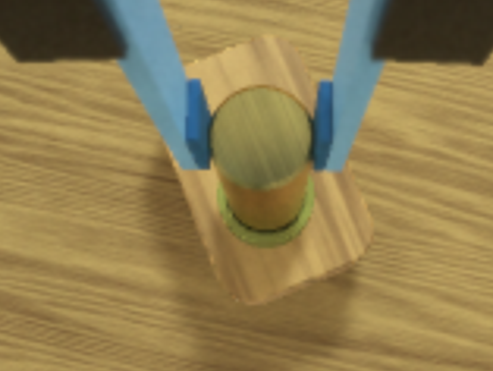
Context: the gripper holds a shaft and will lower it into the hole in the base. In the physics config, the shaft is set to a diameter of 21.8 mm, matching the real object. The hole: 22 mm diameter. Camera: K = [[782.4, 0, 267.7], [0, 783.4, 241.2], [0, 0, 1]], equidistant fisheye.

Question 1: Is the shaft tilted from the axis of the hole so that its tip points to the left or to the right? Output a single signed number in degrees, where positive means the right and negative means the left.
0

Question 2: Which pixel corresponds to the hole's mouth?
(265, 194)

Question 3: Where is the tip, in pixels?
(266, 192)

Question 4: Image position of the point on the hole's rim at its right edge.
(304, 194)

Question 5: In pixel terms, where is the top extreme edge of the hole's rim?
(265, 157)

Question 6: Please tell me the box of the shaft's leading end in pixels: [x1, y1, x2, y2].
[231, 158, 301, 227]

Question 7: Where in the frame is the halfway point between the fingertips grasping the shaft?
(262, 143)

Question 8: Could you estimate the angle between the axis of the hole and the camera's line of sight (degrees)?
10 degrees

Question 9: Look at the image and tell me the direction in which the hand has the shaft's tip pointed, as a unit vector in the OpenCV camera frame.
[0.01, 0.11, 0.99]

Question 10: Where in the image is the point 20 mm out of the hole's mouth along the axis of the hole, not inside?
(264, 181)

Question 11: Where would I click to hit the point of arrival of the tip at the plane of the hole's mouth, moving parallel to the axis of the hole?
(266, 194)
